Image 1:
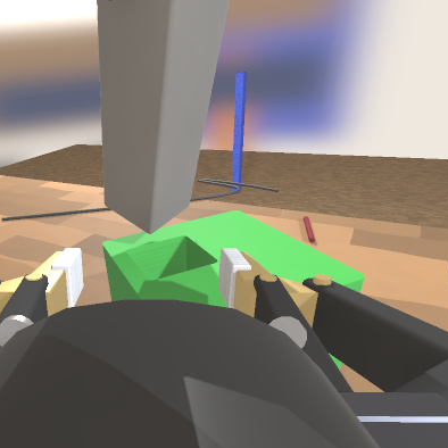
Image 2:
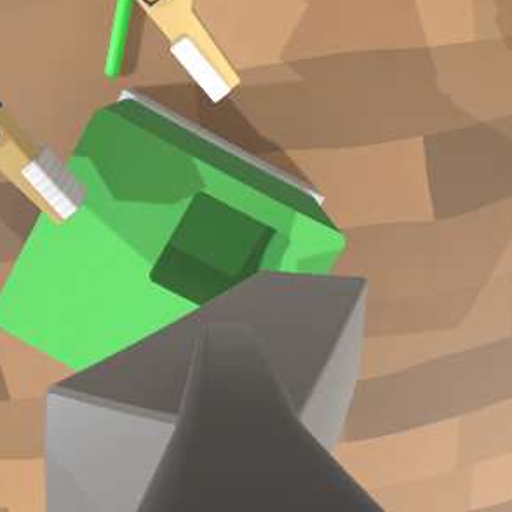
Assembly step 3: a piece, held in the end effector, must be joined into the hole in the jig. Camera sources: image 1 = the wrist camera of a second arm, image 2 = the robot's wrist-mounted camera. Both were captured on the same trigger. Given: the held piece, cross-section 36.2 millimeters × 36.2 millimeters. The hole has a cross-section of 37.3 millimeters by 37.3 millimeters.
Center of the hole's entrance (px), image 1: (169, 255)
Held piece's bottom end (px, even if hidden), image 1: (147, 205)
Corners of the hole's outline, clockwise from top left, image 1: (124, 250), (185, 234), (219, 261), (150, 281)
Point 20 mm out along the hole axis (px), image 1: (167, 219)
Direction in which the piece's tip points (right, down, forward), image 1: [-0.06, 0.64, 0.76]
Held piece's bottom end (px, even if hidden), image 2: (308, 325)
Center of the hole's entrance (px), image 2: (219, 259)
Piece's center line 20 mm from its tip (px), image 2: (296, 341)
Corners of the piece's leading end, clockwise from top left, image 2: (261, 272), (364, 279), (355, 378), (254, 367)
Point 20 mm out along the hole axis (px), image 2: (220, 279)
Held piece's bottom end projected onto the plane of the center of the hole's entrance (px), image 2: (301, 307)
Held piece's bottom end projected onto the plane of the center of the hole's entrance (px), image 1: (149, 231)
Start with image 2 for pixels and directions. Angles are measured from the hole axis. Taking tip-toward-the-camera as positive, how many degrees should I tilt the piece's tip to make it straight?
14 degrees
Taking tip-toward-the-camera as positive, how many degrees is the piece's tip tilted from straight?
-14 degrees
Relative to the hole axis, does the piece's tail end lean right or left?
Left
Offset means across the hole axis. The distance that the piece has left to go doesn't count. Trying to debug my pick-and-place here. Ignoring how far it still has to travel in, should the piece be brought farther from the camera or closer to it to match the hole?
Closer
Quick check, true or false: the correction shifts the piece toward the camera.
True
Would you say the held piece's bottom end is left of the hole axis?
No
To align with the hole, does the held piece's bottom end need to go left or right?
Left
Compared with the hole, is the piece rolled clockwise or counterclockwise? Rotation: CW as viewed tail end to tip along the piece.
Counterclockwise
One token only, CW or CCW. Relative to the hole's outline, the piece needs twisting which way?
CW
